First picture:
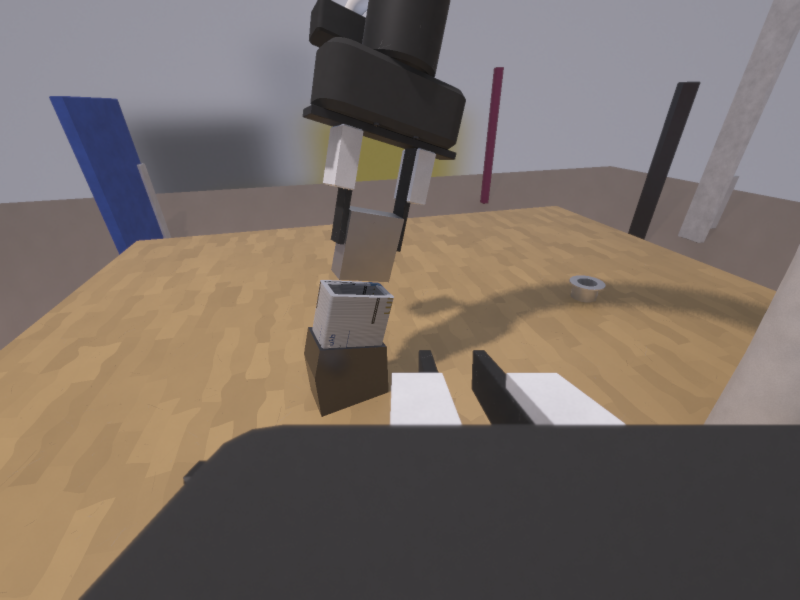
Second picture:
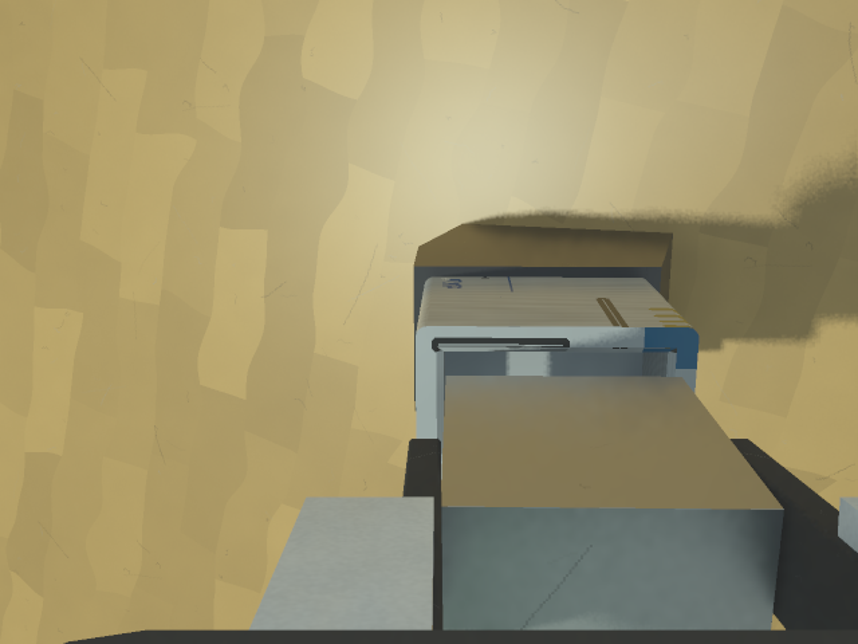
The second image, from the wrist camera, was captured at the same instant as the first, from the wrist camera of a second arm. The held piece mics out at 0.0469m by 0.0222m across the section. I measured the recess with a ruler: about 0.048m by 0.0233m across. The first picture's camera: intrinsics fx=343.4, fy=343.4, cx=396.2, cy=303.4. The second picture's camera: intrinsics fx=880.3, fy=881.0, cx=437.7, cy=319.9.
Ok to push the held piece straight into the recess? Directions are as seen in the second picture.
Yes. It's lined up and straight, so guide it straight in.
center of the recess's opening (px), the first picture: (357,288)
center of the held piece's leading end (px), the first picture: (360,276)
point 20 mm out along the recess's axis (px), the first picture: (361,267)
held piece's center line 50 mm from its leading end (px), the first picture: (371,220)
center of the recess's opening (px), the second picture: (554,405)
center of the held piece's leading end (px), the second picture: (561,428)
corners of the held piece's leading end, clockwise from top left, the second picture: (445,375), (681,376), (674,479), (445,477)
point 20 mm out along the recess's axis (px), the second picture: (565,441)
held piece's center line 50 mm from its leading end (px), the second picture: (599,554)
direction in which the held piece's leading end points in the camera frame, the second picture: [0.02, -0.26, 0.97]
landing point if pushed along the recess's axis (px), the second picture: (555,406)
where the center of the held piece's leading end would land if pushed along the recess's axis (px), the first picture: (357,288)
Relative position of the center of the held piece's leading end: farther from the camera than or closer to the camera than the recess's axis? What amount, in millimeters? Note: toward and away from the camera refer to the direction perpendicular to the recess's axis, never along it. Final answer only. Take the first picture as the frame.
closer, 0.2 mm
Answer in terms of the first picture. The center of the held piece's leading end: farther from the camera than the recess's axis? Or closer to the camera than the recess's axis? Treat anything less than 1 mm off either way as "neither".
neither
